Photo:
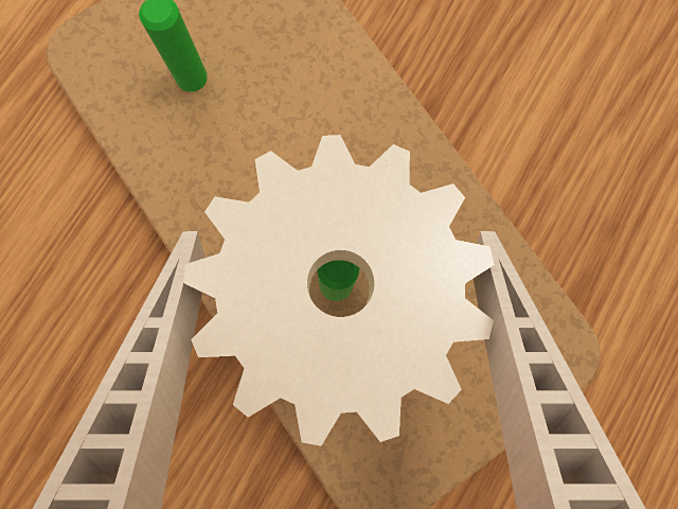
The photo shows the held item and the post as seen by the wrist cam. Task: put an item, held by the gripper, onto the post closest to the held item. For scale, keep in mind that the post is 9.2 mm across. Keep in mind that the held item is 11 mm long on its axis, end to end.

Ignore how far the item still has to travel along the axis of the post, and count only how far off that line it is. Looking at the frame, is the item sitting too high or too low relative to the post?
Too low
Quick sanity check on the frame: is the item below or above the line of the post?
Below
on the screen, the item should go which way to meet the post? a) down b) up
b
